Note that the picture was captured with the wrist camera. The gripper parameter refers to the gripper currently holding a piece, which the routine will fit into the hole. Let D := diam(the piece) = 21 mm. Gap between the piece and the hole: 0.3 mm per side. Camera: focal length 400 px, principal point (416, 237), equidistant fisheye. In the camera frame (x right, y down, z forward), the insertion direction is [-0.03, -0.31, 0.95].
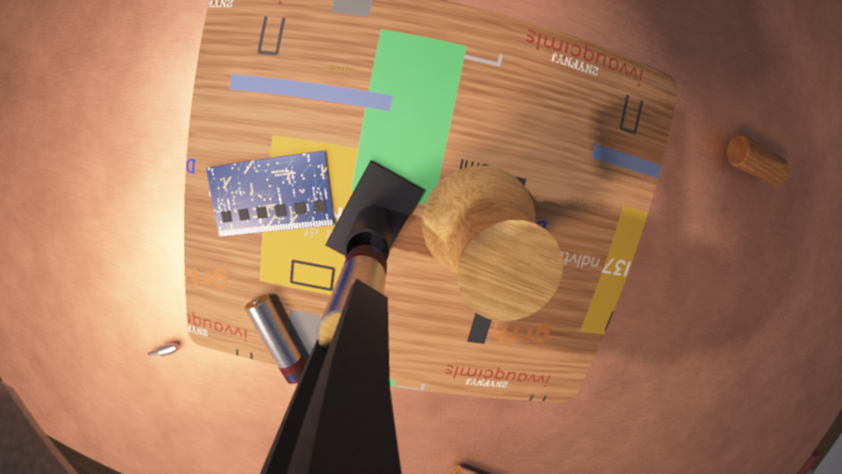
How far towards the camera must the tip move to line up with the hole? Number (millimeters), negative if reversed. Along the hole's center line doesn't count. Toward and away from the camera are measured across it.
0.7
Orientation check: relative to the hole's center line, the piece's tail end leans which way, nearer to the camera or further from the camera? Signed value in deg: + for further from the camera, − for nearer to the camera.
-2
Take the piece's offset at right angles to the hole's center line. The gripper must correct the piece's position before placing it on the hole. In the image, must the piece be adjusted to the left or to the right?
To the left
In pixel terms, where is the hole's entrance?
(366, 251)
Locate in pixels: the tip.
(366, 264)
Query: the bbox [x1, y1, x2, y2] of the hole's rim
[346, 231, 386, 269]
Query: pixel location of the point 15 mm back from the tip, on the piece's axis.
(363, 276)
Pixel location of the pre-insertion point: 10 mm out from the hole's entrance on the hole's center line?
(364, 257)
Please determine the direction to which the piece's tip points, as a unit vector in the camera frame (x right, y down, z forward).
[-0.03, -0.28, 0.96]
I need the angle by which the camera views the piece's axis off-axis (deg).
21
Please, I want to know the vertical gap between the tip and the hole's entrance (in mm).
17.1
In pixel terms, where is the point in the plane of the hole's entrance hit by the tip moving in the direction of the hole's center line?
(369, 253)
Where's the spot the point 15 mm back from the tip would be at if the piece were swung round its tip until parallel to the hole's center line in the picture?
(363, 277)
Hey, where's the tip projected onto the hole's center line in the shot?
(363, 262)
